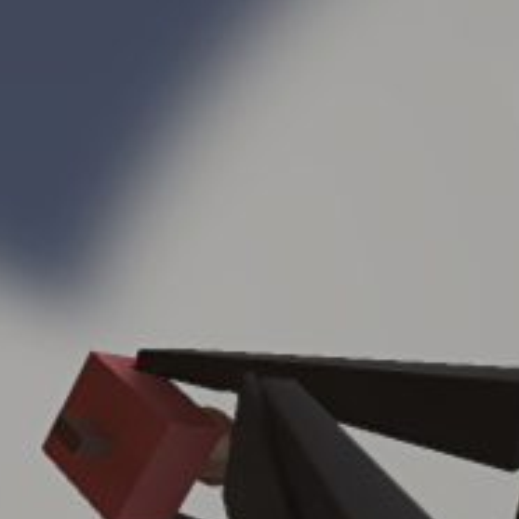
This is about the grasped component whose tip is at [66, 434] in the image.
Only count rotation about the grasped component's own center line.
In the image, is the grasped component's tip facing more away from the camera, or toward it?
toward
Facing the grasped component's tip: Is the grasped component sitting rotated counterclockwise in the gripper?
no
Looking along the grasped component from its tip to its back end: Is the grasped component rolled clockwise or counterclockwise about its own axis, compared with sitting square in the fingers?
clockwise
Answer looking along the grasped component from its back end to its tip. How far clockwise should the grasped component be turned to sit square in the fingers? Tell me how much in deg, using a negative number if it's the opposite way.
+19.6
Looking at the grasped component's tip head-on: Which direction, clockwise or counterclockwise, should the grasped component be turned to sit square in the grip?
counterclockwise
